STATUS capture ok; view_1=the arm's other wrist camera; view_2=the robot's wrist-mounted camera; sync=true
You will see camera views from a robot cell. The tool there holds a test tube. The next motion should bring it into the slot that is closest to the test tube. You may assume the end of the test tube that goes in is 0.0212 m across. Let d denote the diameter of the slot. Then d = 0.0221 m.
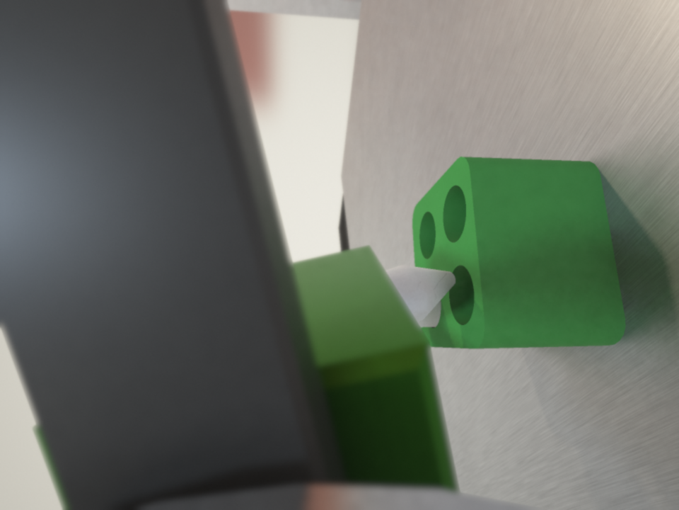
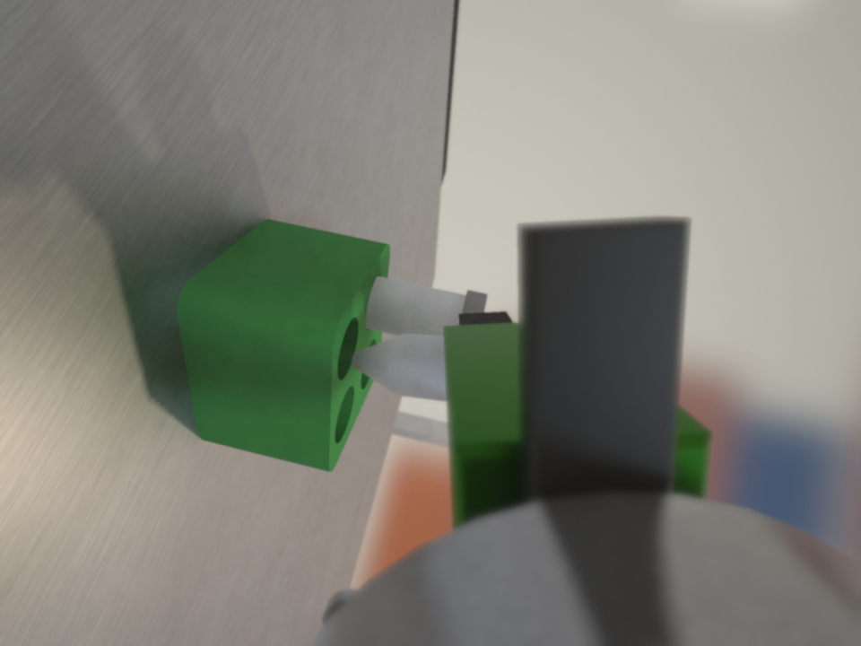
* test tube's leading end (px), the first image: (450, 278)
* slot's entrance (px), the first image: (460, 294)
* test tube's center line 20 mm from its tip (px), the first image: (407, 293)
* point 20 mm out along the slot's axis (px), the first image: (408, 295)
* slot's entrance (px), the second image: (348, 348)
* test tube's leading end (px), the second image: (355, 360)
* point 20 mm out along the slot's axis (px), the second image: (405, 361)
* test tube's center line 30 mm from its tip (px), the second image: (433, 367)
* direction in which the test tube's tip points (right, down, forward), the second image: [-0.91, -0.05, 0.41]
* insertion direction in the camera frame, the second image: [-0.97, -0.22, 0.08]
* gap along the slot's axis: 0.0020 m
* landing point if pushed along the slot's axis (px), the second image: (350, 358)
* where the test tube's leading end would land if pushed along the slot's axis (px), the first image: (456, 278)

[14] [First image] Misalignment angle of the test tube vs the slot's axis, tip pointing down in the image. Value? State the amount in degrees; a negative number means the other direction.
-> -17

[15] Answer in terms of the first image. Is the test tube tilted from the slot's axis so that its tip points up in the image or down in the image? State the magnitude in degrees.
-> up, 17 degrees

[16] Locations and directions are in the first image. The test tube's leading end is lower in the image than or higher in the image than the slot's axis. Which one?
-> higher

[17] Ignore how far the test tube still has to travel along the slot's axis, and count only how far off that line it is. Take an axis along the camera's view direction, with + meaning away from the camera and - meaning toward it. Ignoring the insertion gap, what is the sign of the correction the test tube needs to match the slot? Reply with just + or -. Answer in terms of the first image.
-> -

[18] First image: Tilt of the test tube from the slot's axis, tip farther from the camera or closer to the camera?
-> farther

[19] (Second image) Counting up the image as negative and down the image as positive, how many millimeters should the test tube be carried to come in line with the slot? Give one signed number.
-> -3.2 mm

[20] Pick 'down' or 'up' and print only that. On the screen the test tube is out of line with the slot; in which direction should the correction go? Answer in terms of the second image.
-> up
